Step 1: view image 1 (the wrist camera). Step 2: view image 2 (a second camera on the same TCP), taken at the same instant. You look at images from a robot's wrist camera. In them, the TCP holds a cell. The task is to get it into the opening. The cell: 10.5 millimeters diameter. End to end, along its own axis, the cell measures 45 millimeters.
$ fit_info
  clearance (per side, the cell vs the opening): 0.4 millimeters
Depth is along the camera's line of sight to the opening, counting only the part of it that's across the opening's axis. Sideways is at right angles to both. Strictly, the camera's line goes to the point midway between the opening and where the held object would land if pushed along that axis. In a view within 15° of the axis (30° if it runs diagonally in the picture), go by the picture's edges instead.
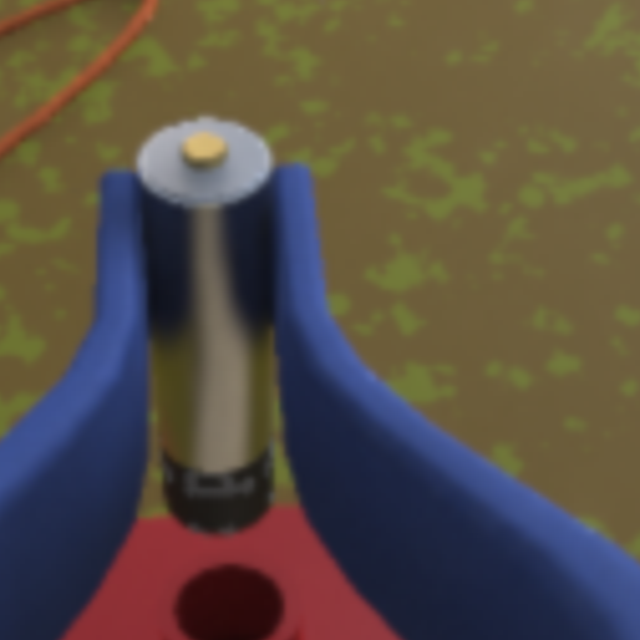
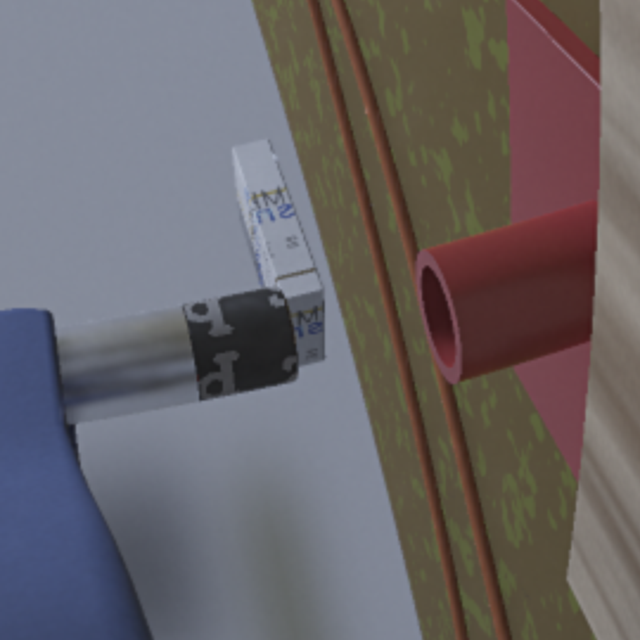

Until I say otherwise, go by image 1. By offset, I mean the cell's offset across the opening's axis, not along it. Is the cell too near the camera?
No
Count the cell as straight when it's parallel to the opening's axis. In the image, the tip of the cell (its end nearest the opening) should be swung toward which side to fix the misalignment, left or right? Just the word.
right
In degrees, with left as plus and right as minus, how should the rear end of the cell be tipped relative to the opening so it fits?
+2°
